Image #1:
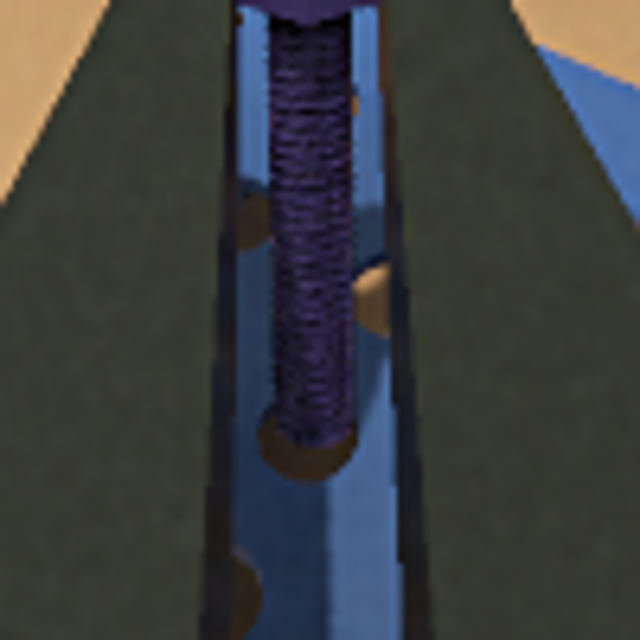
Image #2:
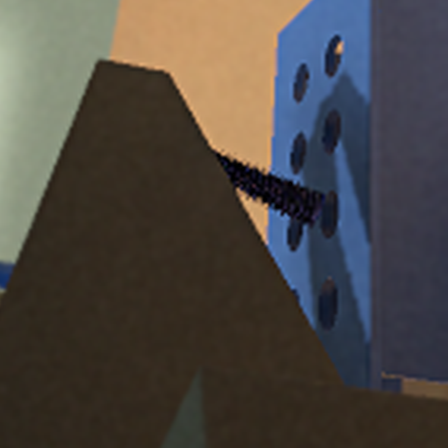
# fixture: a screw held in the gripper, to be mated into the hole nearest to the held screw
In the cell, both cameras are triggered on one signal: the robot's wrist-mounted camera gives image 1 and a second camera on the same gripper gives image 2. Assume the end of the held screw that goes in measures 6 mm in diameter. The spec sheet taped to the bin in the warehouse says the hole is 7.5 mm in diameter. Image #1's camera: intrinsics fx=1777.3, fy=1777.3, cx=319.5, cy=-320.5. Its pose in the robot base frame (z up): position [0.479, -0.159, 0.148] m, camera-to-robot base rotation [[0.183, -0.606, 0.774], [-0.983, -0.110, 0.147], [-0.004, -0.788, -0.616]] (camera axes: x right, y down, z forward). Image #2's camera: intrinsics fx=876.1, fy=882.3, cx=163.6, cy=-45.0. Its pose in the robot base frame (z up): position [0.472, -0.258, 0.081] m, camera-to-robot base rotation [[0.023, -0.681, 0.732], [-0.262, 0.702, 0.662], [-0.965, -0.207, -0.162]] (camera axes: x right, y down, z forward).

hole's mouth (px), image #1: (308, 433)
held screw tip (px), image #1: (315, 420)
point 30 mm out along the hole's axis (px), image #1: (304, 181)
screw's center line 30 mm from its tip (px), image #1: (309, 54)
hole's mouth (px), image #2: (329, 214)
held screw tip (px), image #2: (318, 210)
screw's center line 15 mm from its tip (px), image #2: (229, 172)
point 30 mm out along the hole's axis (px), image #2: (145, 182)
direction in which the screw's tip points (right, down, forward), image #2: [0.92, 0.37, -0.13]
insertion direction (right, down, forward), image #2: [0.96, 0.21, 0.16]
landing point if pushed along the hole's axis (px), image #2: (331, 213)
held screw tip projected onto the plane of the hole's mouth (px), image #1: (315, 436)

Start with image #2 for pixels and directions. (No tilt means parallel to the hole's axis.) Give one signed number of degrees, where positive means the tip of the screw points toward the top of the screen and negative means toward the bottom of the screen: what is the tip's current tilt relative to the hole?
-14

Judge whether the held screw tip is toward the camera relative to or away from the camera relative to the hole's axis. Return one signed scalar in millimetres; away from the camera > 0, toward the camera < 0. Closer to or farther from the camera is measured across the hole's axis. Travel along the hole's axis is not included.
-0.5

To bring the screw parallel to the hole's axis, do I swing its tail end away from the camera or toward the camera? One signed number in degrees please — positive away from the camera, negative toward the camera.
-14

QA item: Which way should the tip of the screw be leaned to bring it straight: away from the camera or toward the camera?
The tip should be leaned 14° away from the camera.

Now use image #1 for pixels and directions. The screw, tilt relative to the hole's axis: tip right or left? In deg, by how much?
0°
